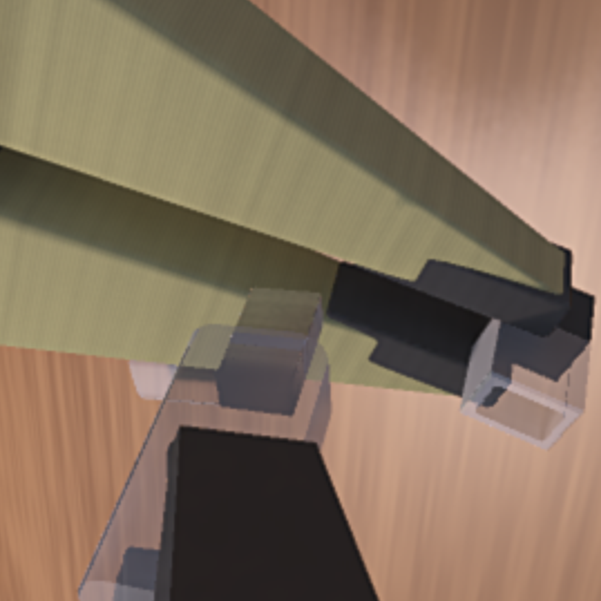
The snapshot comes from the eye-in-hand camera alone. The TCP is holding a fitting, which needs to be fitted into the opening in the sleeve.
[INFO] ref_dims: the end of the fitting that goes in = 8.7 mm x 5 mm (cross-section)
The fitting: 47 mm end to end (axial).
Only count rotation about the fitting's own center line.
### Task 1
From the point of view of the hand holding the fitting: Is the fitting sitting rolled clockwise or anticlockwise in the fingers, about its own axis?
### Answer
anticlockwise
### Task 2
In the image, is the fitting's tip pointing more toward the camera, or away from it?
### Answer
away
